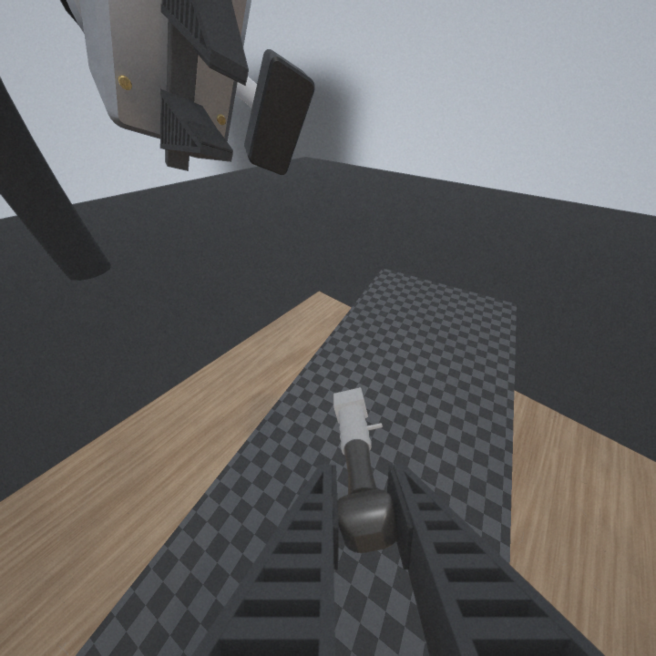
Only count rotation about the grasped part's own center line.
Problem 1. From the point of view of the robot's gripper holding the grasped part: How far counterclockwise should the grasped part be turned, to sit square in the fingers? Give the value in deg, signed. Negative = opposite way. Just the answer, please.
-14

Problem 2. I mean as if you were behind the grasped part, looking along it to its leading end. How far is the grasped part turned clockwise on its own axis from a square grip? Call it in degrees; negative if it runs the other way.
-14

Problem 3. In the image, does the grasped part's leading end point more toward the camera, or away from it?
Away

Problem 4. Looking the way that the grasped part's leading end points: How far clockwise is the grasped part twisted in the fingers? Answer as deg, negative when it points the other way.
-14
